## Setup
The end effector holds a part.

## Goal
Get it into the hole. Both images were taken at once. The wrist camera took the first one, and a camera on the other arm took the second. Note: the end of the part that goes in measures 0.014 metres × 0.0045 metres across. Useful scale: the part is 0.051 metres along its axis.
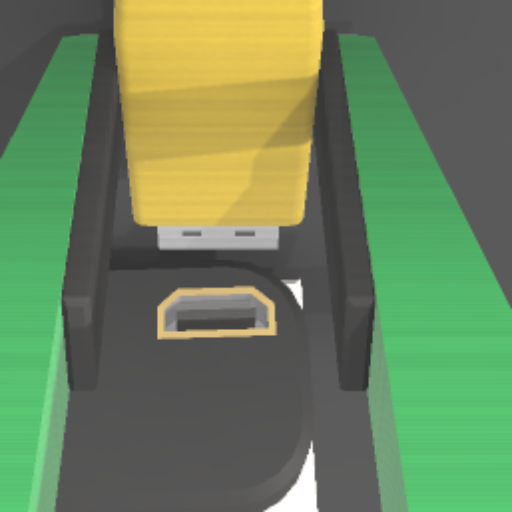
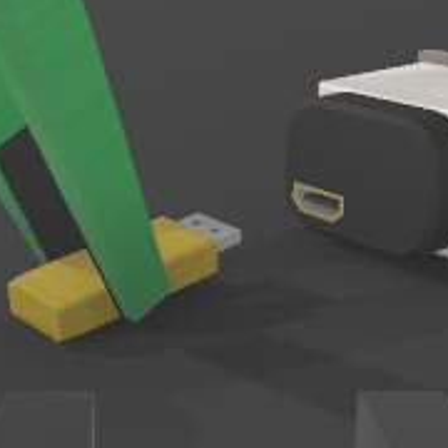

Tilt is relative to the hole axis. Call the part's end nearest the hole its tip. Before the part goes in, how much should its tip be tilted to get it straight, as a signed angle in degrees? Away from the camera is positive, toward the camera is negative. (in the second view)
+3°
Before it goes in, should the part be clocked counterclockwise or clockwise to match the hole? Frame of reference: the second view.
counterclockwise
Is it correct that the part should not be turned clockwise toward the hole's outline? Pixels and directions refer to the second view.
Yes
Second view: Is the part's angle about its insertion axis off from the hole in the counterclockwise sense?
No.
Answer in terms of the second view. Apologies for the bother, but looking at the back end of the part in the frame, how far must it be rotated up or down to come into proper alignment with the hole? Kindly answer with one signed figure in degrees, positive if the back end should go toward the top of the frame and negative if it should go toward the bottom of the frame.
+7°
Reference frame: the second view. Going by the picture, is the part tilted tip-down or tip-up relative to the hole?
tip-up
